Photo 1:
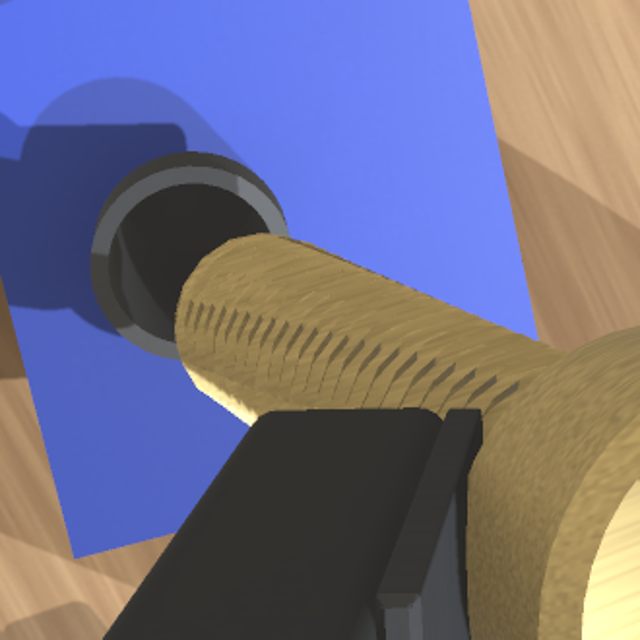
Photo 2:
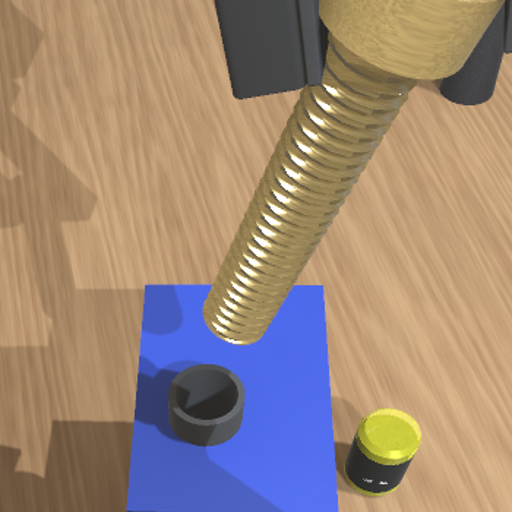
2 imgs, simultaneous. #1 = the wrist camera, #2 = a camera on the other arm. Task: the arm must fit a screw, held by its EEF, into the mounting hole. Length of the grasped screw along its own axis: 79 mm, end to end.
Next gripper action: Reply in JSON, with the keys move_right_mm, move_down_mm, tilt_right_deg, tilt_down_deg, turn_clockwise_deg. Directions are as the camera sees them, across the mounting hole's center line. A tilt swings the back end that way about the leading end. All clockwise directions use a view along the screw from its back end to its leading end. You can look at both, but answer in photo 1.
{"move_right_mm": -5.4, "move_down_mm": 0.7, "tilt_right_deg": -17, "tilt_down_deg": 1, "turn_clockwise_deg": 0}
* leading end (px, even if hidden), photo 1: (259, 319)
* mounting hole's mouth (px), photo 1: (193, 264)
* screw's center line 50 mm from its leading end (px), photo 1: (512, 460)
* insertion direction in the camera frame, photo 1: [-0.23, -0.14, 0.96]
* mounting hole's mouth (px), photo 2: (206, 393)
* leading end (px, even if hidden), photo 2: (233, 318)
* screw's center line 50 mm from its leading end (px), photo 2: (336, 125)
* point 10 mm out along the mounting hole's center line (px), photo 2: (207, 369)
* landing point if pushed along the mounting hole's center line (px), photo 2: (227, 395)
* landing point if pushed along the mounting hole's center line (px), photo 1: (247, 254)

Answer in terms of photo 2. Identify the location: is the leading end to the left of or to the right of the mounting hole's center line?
right

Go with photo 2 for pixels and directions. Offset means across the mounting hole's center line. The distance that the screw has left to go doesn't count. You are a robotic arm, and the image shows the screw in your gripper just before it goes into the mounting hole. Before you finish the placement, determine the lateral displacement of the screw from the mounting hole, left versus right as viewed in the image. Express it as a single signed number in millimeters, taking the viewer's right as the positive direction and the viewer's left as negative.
+5 mm
